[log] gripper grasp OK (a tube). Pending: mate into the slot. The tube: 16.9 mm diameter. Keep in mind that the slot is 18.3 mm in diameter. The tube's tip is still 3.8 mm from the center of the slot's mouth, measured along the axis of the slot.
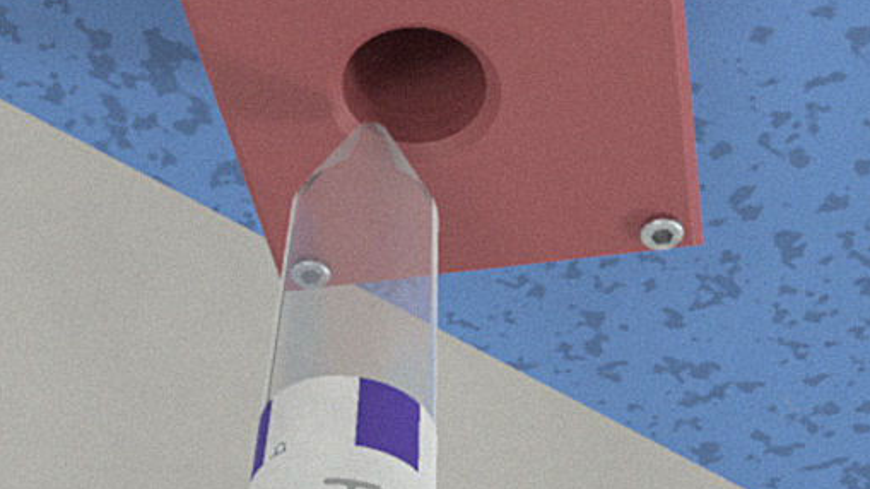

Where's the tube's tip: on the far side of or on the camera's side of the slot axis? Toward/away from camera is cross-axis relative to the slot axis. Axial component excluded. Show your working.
Leading end at [370, 135], slot at [413, 95]
Gap along the axis ≈ 3.8 mm
Pushed straight in, it lands at [372, 116]
Its miss has a component of 23.3 px away from the camera
Scale that way ≈ 6.3 px/mm
Offset = 23.3 / 6.3 = 3.7 mm
=> far side

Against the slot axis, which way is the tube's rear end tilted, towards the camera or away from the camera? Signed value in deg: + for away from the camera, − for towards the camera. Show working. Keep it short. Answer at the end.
Leading end at [370, 135]
30 mm back along its center line: [356, 313]
If it were straight, that would be at [356, 313]
The difference has a component of 0.0 px towards the camera
At about 6.57 px/mm, that's 0.0 / 6.57 = 0.0 mm
Its rear end leans asin(0.0 / 30) = 0° that way
=> 0
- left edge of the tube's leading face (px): [353, 134]
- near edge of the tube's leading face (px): [371, 121]
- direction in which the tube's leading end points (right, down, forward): [0.08, -0.60, 0.80]
